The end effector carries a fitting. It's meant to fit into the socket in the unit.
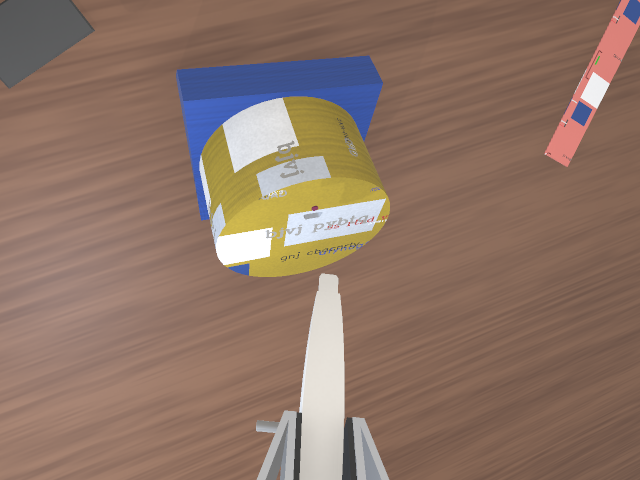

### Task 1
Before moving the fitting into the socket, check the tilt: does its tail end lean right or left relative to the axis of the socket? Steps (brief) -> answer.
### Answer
Leading end at (328, 275)
30 mm back along its center line: (322, 383)
If it were straight, that would be at (364, 383)
The difference has a component of 38.4 px left
At about 4.15 px/mm, that's 38.4 / 4.15 = 9.3 mm
Its tail end leans asin(9.3 / 30) = 18° that way, so its leading end points right
So: Left
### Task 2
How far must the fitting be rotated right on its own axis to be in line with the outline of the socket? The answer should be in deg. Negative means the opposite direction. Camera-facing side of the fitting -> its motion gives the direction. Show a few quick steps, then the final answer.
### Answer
Across its leading end, its midline runs from (321, 274) to (335, 276)
Matched to the socket, that would run from (321, 274) to (335, 276)
So it's rolled about 0°
So: 0
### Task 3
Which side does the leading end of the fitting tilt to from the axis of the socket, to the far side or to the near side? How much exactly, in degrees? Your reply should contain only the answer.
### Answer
Far side, 11°
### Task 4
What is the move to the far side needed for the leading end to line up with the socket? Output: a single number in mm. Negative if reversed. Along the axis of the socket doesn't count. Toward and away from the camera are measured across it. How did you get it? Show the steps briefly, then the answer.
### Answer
Leading end at (328, 275), socket at (312, 215)
Gap along the axis ≈ 20.5 mm
Pushed straight in, it lands at (308, 215)
Its miss has a component of 2.0 px to the near side
Scale that way ≈ 1.7 px/mm
Offset = 2.0 / 1.7 = 1.2 mm
So: 1.2
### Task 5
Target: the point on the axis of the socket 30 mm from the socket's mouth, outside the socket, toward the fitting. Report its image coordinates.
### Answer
(343, 307)
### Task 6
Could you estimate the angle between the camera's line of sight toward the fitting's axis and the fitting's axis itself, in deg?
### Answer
58°
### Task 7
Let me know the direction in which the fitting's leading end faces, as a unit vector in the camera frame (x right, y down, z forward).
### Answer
[0.06, -0.80, 0.60]
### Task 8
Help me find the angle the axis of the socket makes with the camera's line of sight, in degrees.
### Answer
60°
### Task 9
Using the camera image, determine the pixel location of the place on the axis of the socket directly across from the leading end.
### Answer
(333, 276)
